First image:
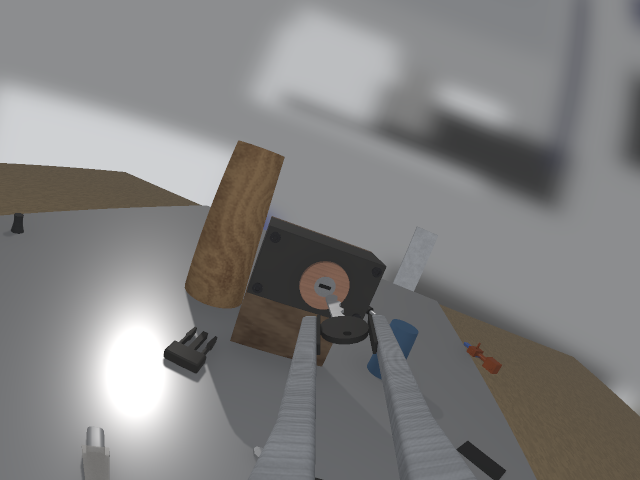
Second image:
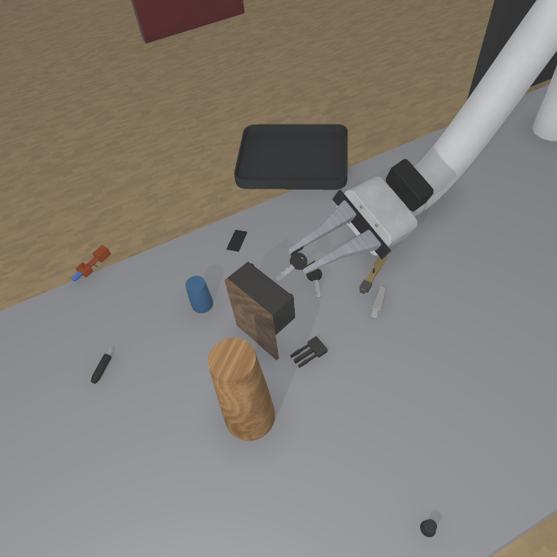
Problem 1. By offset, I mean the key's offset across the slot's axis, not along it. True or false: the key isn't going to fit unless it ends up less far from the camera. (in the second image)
True
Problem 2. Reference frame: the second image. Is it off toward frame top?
Yes
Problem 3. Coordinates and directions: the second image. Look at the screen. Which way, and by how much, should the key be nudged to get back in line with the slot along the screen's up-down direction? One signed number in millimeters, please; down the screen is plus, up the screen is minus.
+2.0 mm
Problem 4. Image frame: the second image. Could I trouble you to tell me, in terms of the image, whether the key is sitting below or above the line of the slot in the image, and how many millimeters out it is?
Above, 2.0 mm
